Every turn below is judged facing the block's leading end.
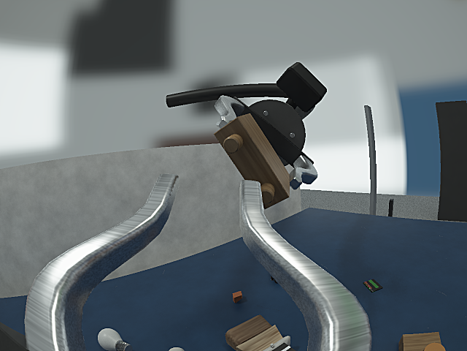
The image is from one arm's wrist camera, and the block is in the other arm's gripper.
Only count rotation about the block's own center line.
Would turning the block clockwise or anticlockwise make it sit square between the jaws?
anticlockwise

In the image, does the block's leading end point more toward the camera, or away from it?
toward
